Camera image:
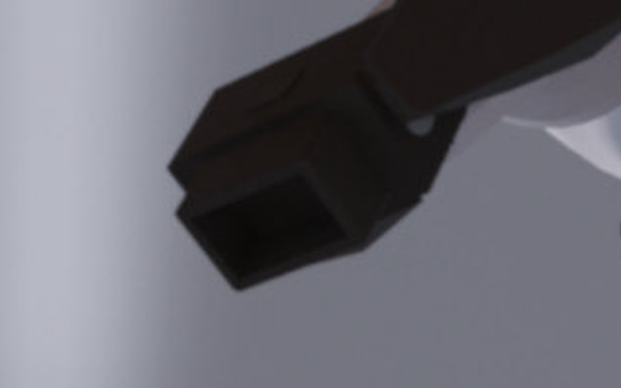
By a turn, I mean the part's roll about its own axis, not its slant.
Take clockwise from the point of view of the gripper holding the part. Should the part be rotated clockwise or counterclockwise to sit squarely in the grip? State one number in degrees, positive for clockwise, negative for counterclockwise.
17
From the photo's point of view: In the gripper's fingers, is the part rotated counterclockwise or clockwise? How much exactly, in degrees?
17° clockwise
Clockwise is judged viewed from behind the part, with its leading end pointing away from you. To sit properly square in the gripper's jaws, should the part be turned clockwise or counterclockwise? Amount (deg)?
17° clockwise
